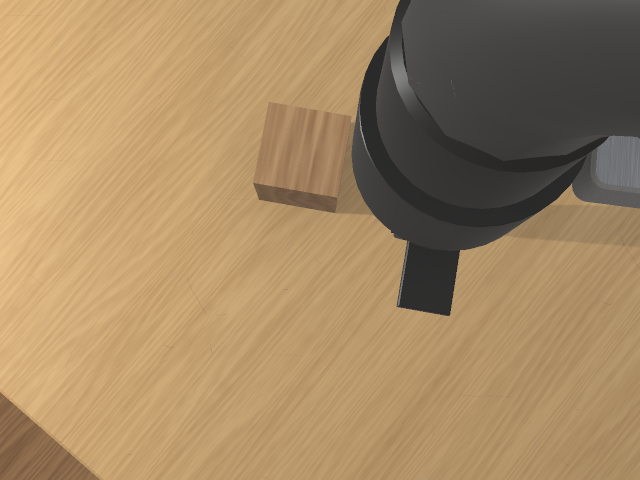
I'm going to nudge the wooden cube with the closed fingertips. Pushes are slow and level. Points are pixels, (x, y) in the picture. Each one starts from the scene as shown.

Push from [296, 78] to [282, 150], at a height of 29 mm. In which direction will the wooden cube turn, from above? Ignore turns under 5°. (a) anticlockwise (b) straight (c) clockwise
a

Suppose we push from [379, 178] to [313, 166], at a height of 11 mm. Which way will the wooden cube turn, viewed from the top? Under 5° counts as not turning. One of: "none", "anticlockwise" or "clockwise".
none

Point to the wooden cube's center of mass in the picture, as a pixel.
[303, 159]

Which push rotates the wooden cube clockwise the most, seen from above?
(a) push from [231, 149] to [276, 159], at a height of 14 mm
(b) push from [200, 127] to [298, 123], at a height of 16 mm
(b)

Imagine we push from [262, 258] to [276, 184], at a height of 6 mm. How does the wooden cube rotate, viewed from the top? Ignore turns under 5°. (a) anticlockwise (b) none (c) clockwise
c

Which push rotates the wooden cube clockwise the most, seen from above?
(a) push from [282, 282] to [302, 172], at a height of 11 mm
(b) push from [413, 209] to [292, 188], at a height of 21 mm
(b)

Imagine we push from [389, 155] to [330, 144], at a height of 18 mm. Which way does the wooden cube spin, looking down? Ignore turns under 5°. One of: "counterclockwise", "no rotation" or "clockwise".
counterclockwise

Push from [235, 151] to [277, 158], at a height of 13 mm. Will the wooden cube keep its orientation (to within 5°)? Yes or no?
Yes

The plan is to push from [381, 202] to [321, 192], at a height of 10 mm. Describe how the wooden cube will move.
It slides, and turns clockwise by about 10° (seen from above).
